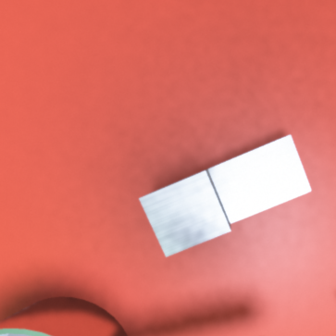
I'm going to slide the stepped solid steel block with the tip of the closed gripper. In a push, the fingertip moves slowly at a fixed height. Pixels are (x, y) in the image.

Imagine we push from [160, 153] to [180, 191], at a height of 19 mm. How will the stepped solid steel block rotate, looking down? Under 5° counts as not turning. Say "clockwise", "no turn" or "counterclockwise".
counterclockwise
